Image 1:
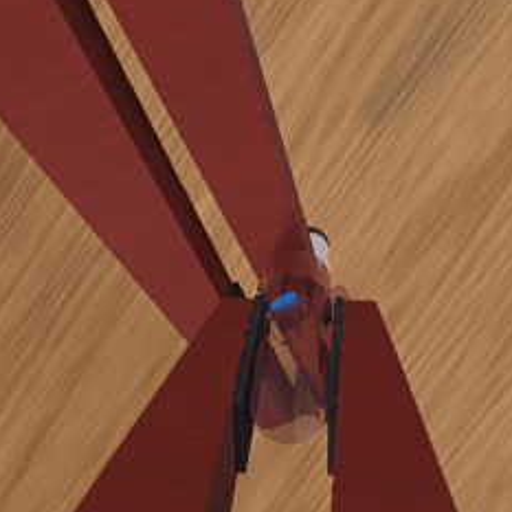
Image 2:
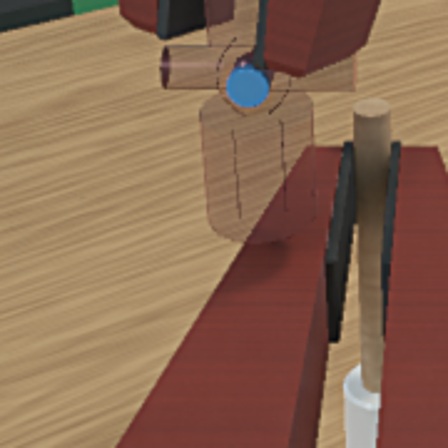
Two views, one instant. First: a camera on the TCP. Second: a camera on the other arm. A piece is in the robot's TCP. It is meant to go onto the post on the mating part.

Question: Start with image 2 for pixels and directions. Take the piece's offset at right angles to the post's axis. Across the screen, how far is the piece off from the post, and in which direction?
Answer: 16 mm to the left

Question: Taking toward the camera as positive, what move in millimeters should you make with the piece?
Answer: -28 mm
